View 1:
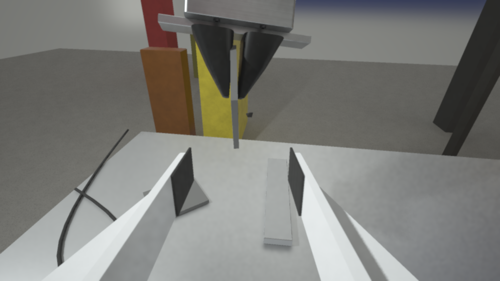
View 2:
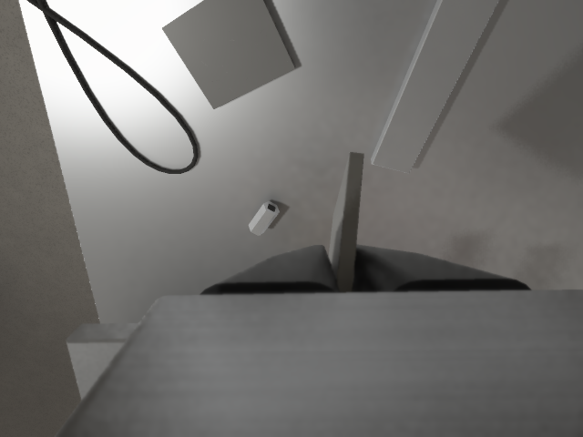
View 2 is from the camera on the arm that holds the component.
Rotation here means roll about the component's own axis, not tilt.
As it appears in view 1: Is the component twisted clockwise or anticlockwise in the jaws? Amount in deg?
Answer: Anticlockwise, 9°
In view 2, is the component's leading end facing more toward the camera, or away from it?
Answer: Away
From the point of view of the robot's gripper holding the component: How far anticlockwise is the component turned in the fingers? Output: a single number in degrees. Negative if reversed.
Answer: -9
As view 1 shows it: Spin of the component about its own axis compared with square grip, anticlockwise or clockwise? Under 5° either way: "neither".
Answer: Anticlockwise
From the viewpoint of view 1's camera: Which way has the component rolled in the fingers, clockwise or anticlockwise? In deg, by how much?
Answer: Anticlockwise, 9°
